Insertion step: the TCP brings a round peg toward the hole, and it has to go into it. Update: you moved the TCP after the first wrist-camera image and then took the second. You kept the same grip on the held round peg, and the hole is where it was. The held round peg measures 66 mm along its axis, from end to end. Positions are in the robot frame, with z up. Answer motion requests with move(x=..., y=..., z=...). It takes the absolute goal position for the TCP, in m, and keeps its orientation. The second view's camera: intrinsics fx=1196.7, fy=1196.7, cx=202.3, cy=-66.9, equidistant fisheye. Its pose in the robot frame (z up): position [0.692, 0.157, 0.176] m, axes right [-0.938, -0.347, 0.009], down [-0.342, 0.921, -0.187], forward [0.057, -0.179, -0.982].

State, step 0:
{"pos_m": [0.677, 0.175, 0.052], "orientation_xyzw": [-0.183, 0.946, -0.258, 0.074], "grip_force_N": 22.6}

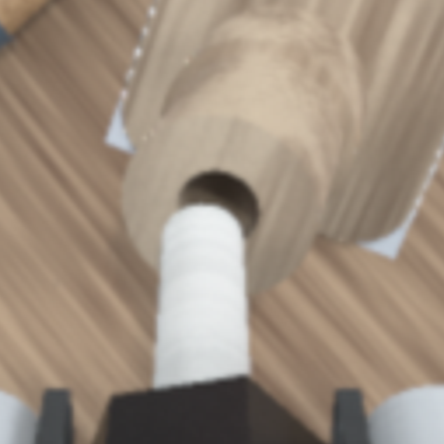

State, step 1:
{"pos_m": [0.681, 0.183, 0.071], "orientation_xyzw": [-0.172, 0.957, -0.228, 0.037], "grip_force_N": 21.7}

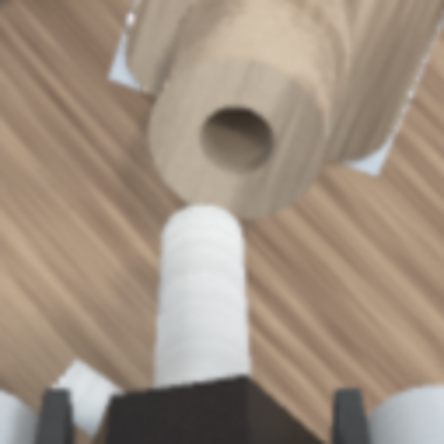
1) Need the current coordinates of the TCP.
[0.681, 0.183, 0.071]

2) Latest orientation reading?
[-0.172, 0.957, -0.228, 0.037]

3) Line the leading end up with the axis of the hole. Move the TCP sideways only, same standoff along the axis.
move(x=0.681, y=0.180, z=0.072)

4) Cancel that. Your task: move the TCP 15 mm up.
move(x=0.681, y=0.183, z=0.086)
